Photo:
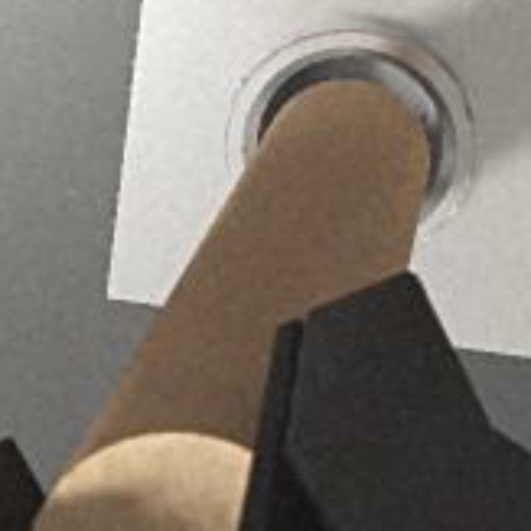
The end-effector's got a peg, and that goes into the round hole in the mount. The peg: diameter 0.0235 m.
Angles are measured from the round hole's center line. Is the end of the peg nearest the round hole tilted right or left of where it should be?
right
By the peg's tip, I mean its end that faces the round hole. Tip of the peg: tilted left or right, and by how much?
Right by 4°
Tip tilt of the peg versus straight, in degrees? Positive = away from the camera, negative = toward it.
+6°
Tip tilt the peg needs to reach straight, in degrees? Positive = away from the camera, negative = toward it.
-6°
